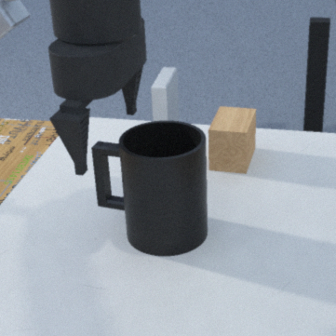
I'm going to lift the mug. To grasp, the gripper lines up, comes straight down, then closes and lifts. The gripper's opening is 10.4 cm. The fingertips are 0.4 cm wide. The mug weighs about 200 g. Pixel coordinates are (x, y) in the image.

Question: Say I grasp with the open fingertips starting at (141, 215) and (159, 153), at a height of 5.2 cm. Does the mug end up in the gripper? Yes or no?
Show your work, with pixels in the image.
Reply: Way in: clear.
The fingers overlap it by 4.1 cm from their tips.
Width at the pads: 6.8 cm
Once gripped, the pads press on it about 5° from head-on.
Weight: about 200 g
Center of mass: (158, 192), 0.6 cm horizontally from the middle of where it's gripped
The pads can hold that.
Answer: Yes
